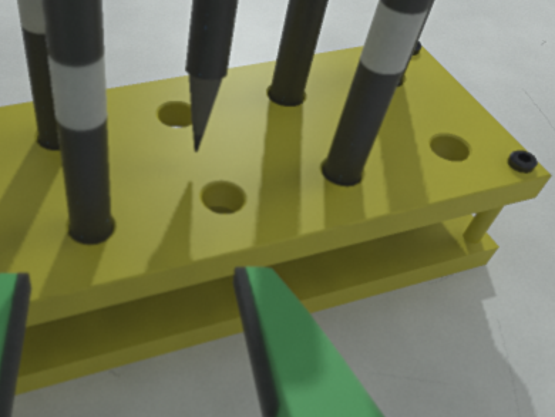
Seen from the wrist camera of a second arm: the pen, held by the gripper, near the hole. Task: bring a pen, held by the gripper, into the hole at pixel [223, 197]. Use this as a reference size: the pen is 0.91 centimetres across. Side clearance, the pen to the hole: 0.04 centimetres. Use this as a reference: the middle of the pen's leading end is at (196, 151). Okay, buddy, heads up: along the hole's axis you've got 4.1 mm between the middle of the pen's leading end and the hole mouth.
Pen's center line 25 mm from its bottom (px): (210, 40)
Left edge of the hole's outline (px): (201, 194)
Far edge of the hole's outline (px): (224, 182)
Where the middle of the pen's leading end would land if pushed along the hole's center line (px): (194, 164)
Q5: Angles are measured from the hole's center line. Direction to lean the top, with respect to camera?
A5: Toward the camera.
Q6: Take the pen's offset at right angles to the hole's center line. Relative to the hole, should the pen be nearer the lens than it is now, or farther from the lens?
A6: Nearer
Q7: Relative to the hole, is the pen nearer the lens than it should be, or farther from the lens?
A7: Farther
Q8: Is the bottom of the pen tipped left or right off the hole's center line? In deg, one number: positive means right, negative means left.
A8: -1
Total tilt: 13 degrees
